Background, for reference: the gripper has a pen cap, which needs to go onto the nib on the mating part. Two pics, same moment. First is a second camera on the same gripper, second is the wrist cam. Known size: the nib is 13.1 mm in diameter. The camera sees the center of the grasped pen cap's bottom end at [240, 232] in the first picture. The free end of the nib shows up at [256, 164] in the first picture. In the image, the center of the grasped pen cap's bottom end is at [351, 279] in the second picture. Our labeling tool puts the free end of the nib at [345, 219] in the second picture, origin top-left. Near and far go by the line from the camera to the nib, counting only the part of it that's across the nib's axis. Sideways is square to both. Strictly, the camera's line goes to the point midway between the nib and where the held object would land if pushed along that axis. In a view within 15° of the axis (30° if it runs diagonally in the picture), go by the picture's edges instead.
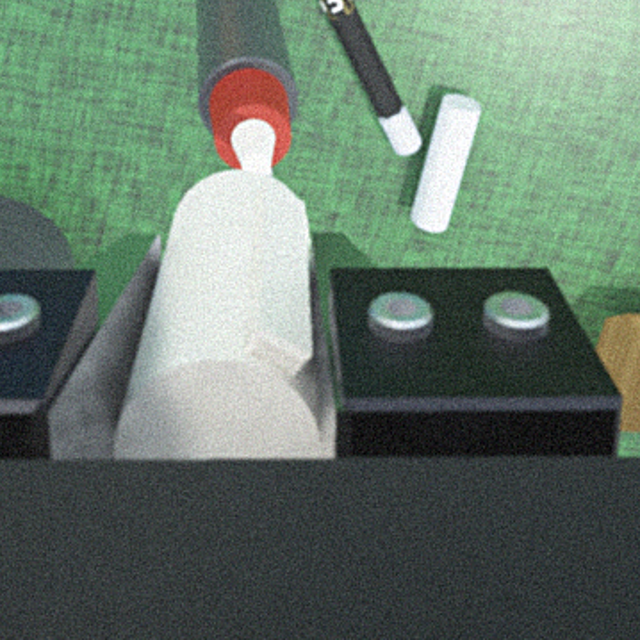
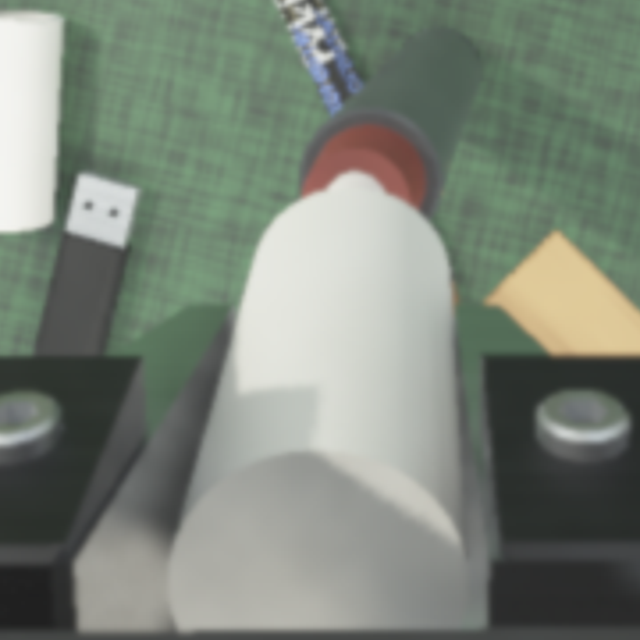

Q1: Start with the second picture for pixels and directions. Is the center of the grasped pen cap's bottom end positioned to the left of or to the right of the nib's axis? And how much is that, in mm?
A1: 3 mm right
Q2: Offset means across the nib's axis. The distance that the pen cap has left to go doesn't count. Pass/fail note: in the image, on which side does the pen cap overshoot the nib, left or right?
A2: Right
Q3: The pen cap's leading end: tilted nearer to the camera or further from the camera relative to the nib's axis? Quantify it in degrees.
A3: 5° nearer
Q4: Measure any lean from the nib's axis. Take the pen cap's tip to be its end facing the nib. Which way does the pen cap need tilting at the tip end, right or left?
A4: Right
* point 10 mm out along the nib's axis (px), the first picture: [261, 203]
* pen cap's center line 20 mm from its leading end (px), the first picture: [231, 319]
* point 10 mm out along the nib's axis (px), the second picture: [329, 245]
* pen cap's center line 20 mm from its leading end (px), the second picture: [338, 400]
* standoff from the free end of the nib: 18 mm
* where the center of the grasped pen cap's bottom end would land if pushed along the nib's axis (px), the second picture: [376, 229]
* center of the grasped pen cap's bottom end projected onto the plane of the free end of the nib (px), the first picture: [234, 160]
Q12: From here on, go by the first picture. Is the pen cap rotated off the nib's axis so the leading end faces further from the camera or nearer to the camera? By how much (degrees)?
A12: 10° further
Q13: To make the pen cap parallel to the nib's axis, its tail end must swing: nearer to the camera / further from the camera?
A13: further
